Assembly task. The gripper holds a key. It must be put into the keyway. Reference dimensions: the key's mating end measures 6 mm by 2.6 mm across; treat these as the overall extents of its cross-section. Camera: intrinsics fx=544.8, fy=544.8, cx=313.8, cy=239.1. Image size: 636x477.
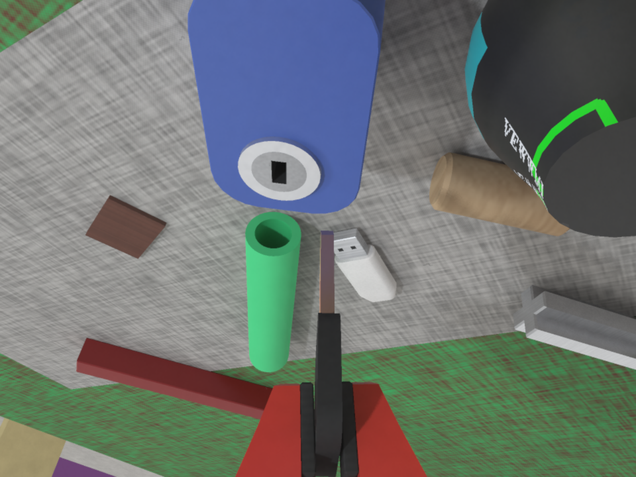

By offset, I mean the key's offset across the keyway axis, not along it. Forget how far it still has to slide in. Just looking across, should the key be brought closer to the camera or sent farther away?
closer
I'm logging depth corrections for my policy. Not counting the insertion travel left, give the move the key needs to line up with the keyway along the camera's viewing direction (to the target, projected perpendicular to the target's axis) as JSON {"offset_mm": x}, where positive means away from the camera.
{"offset_mm": -3.5}
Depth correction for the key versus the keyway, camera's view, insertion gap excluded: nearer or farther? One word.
nearer
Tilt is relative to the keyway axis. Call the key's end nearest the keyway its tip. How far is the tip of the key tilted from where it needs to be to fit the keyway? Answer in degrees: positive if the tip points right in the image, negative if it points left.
-6.1°
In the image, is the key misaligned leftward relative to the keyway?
No
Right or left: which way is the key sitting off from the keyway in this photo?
right
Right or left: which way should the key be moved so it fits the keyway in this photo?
left
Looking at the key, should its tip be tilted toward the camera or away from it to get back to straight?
toward
